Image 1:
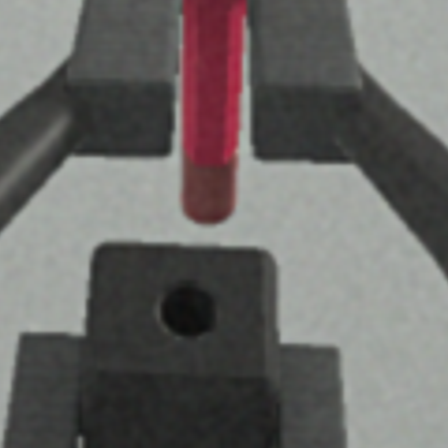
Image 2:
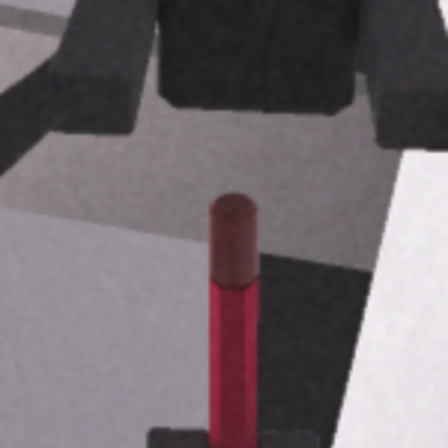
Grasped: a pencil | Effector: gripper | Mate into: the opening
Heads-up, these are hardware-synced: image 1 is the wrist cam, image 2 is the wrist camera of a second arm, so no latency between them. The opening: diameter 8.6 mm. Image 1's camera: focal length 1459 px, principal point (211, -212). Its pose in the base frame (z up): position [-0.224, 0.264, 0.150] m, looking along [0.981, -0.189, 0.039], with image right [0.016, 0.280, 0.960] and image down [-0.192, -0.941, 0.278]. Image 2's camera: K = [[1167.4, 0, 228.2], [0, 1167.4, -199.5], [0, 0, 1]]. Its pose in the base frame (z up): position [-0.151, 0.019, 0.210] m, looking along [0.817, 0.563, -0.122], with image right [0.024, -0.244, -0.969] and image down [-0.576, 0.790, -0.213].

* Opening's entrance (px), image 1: (189, 309)
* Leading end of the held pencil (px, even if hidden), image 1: (208, 207)
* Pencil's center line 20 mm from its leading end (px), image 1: (211, 109)
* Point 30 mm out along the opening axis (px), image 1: (198, 174)
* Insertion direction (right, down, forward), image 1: [-0.05, 0.81, 0.59]
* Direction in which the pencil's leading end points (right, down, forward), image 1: [-0.02, 0.81, 0.59]
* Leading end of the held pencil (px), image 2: (233, 202)
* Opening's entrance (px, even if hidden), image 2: (249, 81)
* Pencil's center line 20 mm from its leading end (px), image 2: (233, 318)
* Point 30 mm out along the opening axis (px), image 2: (241, 263)
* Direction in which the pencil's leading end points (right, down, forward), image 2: [0.00, -0.98, -0.17]
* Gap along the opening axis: 20.9 mm
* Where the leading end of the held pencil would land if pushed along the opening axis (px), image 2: (238, 76)
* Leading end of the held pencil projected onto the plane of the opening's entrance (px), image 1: (200, 297)

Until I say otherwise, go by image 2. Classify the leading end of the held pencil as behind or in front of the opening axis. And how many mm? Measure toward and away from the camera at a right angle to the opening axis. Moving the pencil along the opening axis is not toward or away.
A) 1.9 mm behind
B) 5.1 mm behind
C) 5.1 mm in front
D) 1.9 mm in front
A

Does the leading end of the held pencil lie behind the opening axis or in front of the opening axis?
Behind

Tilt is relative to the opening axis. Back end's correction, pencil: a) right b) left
b

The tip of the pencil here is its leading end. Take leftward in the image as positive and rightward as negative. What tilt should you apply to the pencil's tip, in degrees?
-2°

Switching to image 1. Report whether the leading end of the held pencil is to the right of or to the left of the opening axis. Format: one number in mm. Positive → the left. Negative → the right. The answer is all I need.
-1.6

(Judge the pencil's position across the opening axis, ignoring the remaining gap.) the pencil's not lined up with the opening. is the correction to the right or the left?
to the left
